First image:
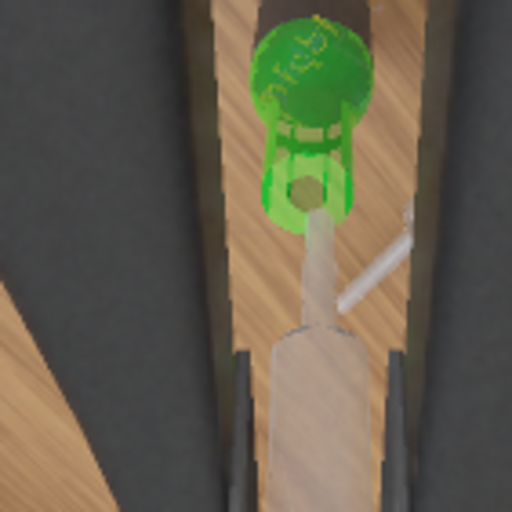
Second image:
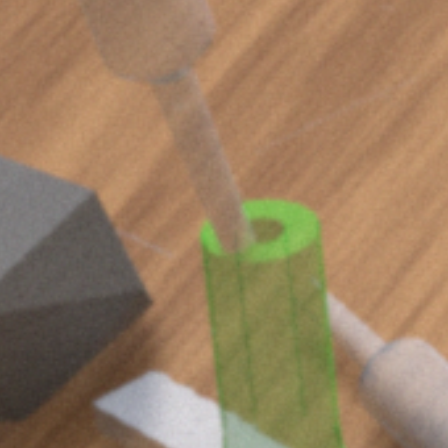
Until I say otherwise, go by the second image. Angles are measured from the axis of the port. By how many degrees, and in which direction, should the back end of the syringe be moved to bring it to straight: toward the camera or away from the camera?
6°, away from the camera

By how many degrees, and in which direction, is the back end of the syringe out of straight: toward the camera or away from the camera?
6°, toward the camera

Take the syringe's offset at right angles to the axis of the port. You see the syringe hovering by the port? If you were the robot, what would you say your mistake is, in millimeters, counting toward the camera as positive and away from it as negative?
+2 mm

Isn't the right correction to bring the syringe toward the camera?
No

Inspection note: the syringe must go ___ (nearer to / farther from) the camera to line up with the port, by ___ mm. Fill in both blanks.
Farther from, 2 mm

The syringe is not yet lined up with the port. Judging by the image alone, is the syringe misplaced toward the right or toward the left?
Toward the left

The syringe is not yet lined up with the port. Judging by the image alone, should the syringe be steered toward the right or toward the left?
Toward the right

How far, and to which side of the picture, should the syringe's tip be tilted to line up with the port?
12° to the left
